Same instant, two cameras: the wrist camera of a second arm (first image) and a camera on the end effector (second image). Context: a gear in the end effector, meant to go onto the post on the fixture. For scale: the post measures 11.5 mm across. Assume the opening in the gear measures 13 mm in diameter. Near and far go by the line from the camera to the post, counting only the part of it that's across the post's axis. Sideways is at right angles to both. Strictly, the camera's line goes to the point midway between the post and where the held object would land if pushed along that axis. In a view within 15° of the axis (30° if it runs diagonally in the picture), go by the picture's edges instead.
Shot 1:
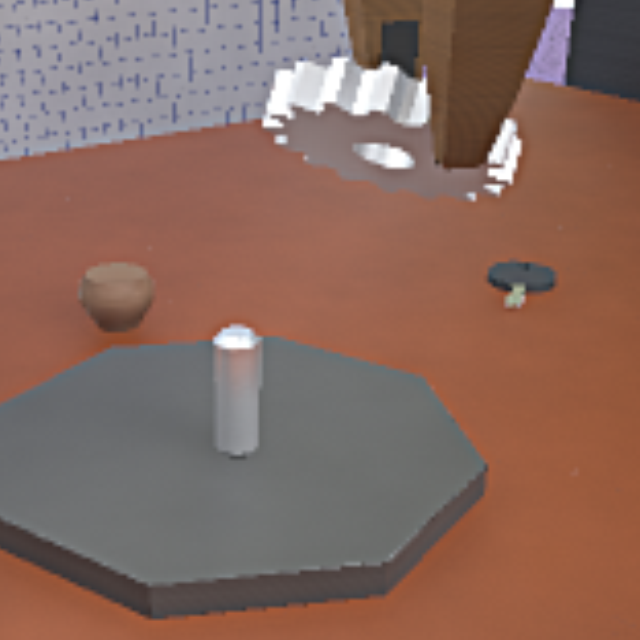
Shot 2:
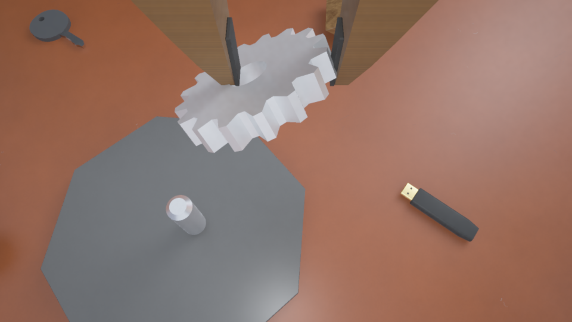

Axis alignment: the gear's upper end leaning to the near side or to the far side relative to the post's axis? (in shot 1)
Far side

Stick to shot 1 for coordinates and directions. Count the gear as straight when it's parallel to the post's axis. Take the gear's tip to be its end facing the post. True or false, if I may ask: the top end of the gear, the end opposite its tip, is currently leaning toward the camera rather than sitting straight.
False
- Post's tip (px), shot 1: x=236, y=332
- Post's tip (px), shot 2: x=177, y=206
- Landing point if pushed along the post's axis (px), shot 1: x=371, y=387

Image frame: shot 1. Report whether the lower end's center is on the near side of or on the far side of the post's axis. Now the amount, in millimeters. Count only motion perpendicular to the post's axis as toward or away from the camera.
Near side, 30 mm

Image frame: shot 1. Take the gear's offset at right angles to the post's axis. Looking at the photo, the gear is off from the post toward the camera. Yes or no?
Yes
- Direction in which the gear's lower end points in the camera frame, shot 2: [0.40, 0.69, 0.60]
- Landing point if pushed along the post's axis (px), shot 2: x=267, y=160
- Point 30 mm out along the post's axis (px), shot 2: x=154, y=182
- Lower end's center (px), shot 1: x=383, y=155
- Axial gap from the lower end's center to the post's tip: 52 mm
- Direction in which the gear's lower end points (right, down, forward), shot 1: [-0.28, 0.96, -0.06]

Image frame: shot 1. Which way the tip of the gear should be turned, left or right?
It should be turned to the right.

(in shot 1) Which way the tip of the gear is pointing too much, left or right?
It points too much to the left.
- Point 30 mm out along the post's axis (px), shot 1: x=236, y=215
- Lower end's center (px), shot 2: x=260, y=96
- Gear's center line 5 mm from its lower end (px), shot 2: x=253, y=83

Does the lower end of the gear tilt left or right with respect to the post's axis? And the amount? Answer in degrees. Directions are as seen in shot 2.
Right, 10°

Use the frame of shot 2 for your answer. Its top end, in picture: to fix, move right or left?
right
